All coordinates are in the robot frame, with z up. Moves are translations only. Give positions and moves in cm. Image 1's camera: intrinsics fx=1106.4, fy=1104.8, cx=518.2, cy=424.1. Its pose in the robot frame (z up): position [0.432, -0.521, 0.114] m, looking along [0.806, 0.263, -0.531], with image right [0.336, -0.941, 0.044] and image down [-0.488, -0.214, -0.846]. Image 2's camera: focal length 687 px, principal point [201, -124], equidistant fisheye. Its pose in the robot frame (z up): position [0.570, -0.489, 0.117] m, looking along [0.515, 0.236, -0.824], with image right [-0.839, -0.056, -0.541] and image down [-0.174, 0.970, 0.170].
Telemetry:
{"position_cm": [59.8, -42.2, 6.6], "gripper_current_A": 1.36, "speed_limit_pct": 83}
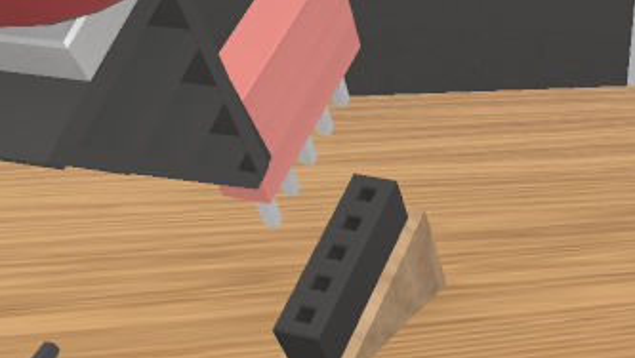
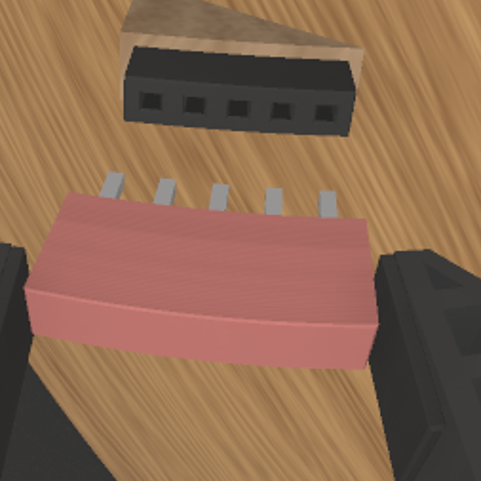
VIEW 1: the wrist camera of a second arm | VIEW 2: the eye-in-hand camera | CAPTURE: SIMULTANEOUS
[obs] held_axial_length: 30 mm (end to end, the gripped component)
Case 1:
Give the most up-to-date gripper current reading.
1.36 A
